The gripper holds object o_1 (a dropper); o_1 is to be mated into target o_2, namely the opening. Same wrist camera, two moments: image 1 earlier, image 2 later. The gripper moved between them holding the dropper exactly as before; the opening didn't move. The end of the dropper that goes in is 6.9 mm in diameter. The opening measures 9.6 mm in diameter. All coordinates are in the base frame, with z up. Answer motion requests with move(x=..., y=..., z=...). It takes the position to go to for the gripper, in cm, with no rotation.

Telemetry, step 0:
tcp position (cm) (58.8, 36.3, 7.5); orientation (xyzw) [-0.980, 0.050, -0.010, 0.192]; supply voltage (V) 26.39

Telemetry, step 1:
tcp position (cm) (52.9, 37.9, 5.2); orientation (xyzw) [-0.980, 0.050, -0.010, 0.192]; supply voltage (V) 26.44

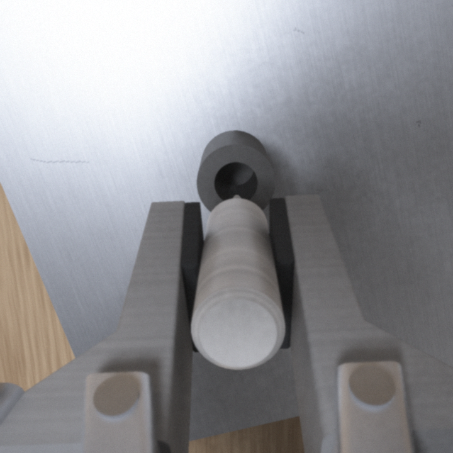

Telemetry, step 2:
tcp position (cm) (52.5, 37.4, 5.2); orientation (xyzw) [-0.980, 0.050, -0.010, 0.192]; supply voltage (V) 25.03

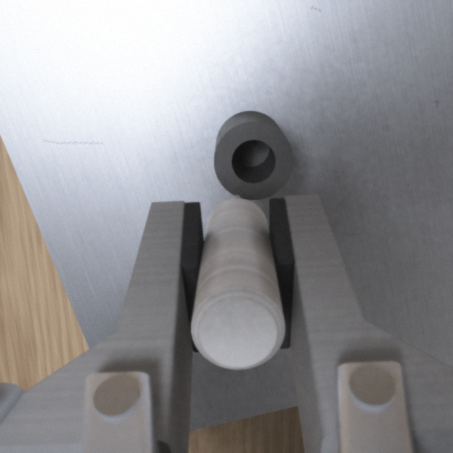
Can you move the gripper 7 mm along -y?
move(x=52.5, y=36.7, z=5.2)

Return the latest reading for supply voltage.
25.03 V
